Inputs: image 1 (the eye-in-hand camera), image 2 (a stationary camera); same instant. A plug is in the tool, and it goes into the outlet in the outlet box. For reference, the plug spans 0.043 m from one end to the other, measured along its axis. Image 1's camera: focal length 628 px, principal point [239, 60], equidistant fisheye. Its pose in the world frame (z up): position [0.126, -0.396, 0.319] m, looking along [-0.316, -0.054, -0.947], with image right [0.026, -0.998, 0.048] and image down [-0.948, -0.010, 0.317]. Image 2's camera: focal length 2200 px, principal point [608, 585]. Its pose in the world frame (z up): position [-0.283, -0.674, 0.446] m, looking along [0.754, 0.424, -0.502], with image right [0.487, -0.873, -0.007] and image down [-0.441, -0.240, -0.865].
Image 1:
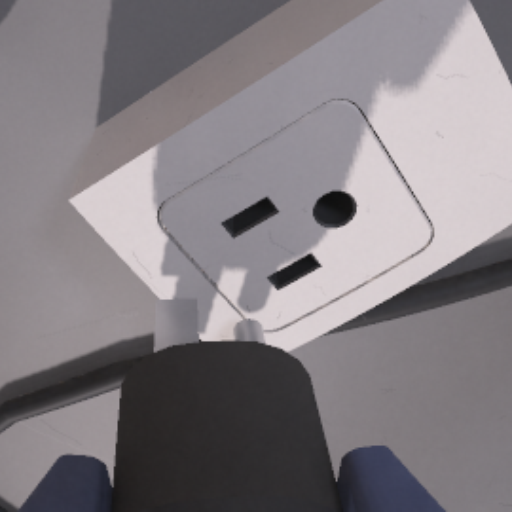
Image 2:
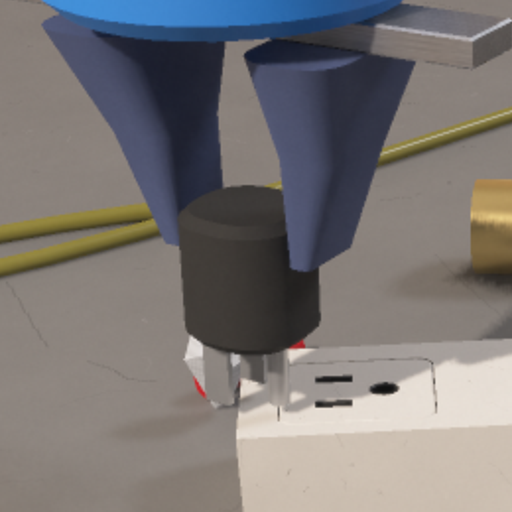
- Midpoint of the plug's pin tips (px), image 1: [211, 329]
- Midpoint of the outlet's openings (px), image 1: [301, 229]
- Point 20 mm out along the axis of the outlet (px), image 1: [322, 317]
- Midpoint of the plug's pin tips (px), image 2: [257, 397]
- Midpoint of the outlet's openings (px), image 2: [357, 390]
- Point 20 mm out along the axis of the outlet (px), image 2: [351, 305]
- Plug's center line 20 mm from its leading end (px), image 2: [252, 311]
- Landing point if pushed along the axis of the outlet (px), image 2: [258, 408]
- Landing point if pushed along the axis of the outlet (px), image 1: [211, 318]
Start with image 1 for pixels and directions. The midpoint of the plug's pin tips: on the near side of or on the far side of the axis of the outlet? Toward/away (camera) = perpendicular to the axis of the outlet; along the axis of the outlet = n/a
Far side
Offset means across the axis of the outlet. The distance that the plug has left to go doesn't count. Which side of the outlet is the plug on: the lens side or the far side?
the far side
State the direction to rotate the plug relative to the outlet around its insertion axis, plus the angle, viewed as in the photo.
counterclockwise, 33°
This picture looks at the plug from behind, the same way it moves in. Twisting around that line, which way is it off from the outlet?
Clockwise.
